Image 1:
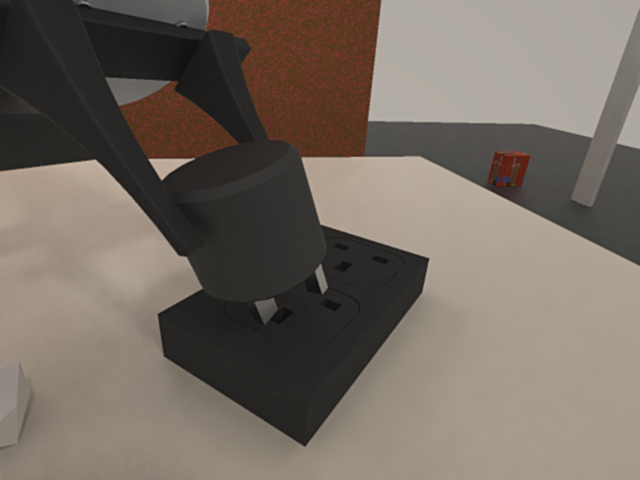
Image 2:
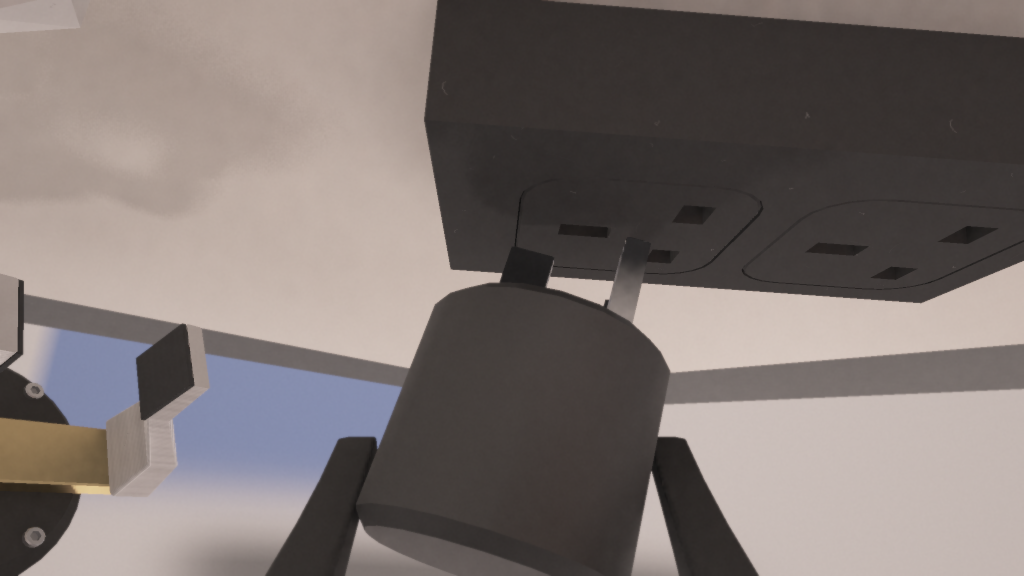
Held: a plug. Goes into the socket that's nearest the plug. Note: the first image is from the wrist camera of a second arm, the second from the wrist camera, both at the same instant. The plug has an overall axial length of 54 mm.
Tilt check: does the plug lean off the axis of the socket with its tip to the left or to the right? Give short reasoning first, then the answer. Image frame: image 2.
Tip at (572, 266)
50 mm back along its center line: (491, 544)
If it were straight, that would be at (560, 559)
The difference has a component of 62.6 px to the left
At about 6.45 px/mm, that's 62.6 / 6.45 = 9.7 mm
Its back end leans asin(9.7 / 50) = 11° that way, so its tip points to the right
Answer: Right
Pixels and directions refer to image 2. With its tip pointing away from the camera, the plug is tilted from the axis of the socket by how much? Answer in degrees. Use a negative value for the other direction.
14
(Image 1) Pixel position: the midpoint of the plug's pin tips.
(279, 302)
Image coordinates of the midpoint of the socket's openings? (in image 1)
(293, 305)
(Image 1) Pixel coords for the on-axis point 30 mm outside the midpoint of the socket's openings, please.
(295, 235)
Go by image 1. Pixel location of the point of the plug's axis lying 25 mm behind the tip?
(257, 245)
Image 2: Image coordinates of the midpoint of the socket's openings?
(625, 233)
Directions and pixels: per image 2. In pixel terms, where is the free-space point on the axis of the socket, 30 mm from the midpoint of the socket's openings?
(621, 397)
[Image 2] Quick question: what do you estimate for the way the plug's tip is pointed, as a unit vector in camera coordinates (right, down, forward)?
[0.28, -0.84, 0.47]
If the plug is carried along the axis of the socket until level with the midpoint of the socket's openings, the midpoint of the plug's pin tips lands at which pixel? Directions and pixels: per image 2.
(574, 231)
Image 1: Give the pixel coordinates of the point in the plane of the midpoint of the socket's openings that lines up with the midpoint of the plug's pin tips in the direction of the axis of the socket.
(279, 318)
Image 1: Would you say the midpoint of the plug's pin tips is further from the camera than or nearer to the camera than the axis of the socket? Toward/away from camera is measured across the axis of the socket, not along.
Nearer
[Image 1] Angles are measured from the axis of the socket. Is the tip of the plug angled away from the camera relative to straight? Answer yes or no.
yes
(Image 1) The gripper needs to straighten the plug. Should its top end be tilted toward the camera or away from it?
away
